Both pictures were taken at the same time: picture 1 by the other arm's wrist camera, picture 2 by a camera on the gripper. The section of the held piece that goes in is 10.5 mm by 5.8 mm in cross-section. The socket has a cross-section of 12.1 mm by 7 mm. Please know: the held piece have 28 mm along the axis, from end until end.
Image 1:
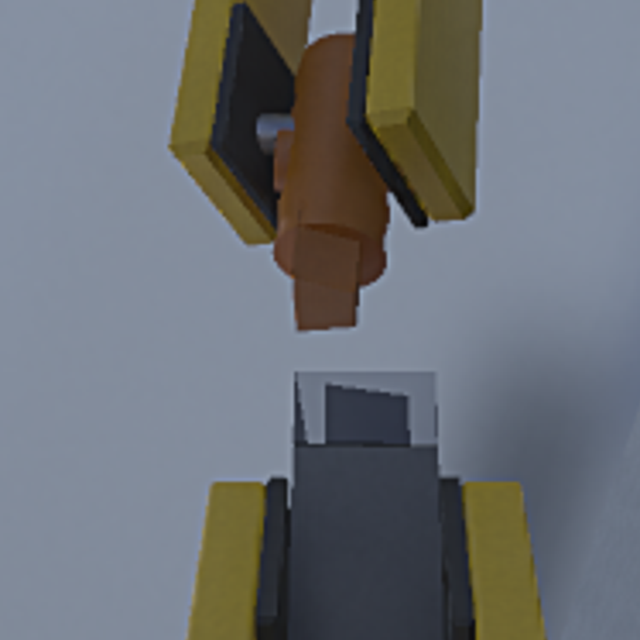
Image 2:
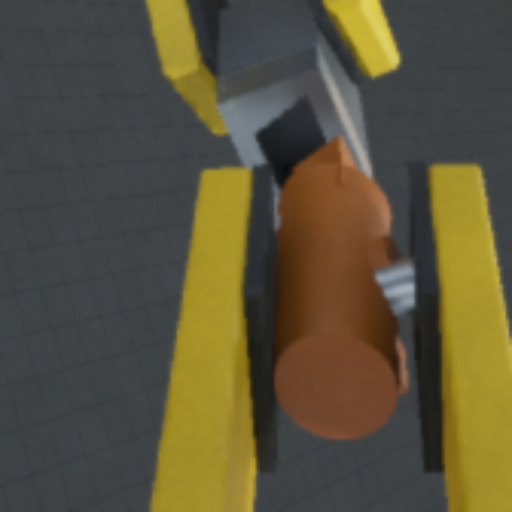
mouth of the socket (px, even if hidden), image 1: (369, 413)
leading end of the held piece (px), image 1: (324, 308)
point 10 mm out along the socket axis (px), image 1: (369, 311)
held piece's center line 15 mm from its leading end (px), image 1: (338, 173)
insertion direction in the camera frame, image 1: [-0.06, 0.81, -0.59]
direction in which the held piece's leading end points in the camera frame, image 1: [-0.14, 0.79, -0.60]
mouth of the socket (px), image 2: (296, 152)
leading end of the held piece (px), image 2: (333, 181)
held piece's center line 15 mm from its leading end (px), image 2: (334, 280)
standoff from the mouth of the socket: 9.8 mm
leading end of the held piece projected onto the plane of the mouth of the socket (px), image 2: (328, 131)
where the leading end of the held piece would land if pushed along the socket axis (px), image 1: (322, 408)

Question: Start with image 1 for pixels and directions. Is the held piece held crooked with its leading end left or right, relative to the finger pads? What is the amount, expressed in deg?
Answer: 0°

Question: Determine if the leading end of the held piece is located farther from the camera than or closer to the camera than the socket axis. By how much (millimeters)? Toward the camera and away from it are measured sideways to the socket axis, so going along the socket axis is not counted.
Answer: 0.8 mm closer

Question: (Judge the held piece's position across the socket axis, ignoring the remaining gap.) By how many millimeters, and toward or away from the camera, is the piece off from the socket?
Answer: 0.8 mm toward the camera.

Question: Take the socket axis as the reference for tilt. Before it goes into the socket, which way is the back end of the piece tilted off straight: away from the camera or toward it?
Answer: The back end is tilted 2° away from the camera.

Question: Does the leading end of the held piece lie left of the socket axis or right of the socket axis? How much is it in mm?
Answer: 4.1 mm left

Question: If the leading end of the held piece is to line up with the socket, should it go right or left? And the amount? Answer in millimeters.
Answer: 4.1 mm right

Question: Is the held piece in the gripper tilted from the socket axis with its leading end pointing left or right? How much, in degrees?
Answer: 4° left

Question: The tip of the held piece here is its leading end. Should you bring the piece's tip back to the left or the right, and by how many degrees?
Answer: The right, 4°
